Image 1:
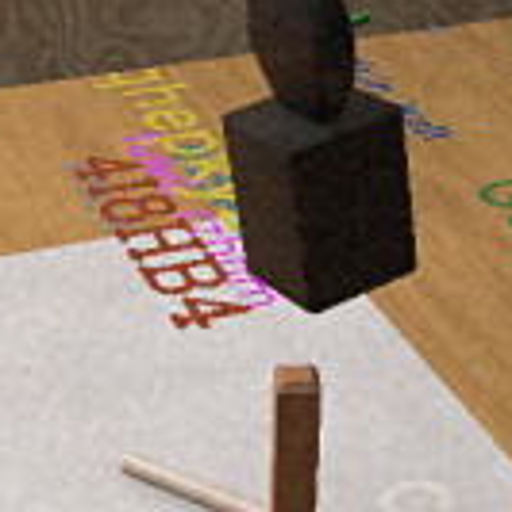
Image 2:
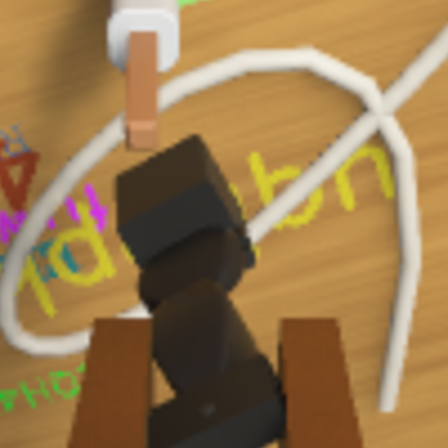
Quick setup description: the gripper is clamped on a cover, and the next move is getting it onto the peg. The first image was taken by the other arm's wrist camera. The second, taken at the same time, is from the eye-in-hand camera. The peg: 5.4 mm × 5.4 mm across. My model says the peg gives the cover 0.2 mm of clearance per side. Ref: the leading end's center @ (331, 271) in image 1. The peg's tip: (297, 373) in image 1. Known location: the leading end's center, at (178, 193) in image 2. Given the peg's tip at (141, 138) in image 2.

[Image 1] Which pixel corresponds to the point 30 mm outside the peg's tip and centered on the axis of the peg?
(305, 140)

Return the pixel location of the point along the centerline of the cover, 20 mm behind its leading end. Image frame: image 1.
(310, 112)

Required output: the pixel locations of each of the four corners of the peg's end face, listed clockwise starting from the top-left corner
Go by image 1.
(277, 363), (313, 362), (317, 382), (280, 384)

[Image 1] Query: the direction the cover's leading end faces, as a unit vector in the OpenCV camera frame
[0.14, 0.83, 0.55]

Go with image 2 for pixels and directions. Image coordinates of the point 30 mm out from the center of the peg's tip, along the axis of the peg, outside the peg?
(139, 239)

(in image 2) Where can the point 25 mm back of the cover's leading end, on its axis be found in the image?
(189, 261)

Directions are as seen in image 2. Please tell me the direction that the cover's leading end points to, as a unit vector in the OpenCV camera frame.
[-0.09, -0.48, 0.88]

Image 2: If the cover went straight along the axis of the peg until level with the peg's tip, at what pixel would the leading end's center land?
(177, 160)

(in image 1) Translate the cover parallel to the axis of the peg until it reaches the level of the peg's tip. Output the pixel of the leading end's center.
(327, 345)

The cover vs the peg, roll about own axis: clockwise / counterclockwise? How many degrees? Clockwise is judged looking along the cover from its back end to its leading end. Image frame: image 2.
27° counterclockwise

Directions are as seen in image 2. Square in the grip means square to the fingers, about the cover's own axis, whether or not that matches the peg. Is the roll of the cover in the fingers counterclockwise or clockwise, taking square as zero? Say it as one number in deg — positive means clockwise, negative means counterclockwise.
-28

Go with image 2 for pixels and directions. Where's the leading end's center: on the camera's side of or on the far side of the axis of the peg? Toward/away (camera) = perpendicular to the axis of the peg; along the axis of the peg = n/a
far side

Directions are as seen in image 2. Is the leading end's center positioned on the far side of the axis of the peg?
yes

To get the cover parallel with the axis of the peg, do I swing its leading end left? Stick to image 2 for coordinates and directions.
no

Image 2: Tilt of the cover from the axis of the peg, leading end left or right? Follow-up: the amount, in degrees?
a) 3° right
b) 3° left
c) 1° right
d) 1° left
b

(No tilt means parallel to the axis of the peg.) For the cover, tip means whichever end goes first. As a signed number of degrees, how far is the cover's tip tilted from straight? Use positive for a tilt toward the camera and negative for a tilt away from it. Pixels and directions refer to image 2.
-9°

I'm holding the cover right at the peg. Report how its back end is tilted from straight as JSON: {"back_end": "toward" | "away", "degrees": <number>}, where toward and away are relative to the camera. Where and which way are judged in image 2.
{"back_end": "toward", "degrees": 9}

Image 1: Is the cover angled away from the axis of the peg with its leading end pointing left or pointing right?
right

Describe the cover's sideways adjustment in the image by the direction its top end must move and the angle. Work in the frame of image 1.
Right, 9°
